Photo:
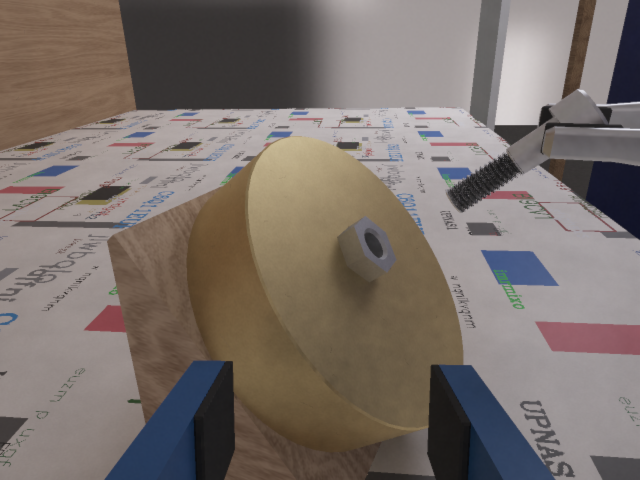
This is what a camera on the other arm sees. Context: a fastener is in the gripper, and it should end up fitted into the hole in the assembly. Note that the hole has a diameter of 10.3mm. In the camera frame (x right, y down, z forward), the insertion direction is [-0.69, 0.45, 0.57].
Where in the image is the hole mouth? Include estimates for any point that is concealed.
(376, 243)
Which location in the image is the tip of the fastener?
(453, 201)
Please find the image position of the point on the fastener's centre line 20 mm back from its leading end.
(507, 166)
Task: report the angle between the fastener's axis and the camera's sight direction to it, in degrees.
80
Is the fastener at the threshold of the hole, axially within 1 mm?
no
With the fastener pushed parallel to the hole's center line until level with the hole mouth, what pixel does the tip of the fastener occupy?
(387, 241)
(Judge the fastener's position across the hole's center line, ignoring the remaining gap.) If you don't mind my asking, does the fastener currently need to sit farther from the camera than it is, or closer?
closer
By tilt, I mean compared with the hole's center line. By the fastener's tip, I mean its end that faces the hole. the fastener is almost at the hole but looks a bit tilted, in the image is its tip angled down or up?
its tip is angled down.
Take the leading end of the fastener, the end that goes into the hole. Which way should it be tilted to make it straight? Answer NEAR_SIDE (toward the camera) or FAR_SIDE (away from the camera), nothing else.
FAR_SIDE
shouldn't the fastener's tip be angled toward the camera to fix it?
no
